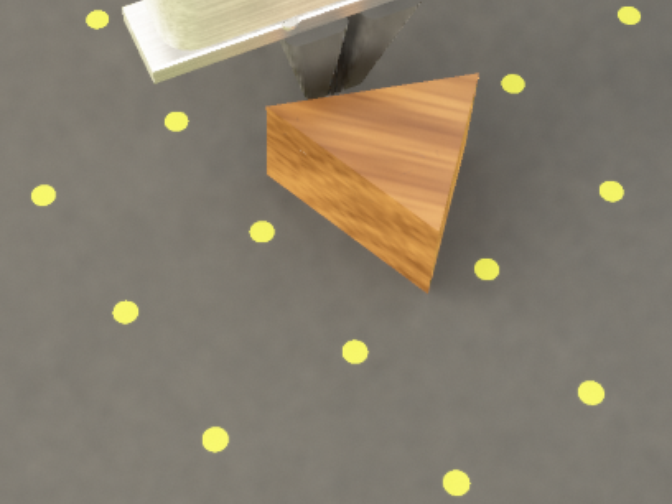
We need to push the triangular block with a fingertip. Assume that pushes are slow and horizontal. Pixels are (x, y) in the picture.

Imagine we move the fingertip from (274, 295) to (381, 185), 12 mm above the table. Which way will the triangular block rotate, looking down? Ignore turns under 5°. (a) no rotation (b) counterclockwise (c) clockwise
a
